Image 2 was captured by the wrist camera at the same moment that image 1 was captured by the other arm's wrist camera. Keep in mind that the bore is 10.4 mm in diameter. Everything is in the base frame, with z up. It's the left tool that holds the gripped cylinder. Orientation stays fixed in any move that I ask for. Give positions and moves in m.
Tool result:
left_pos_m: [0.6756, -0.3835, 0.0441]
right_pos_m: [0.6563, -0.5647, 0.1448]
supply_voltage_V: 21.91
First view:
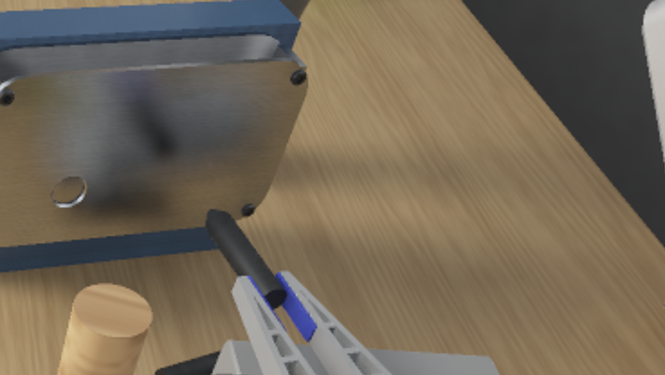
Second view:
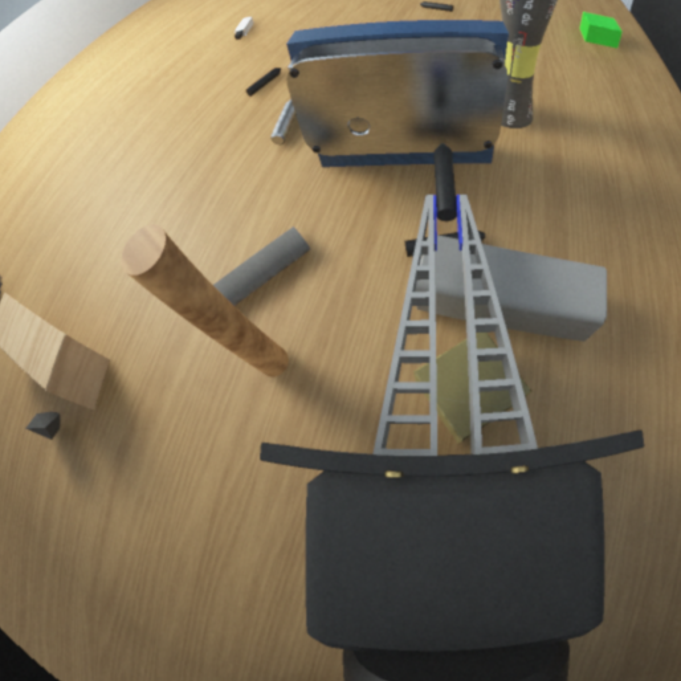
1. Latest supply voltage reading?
21.91 V
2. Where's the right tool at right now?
[0.6563, -0.5647, 0.1448]
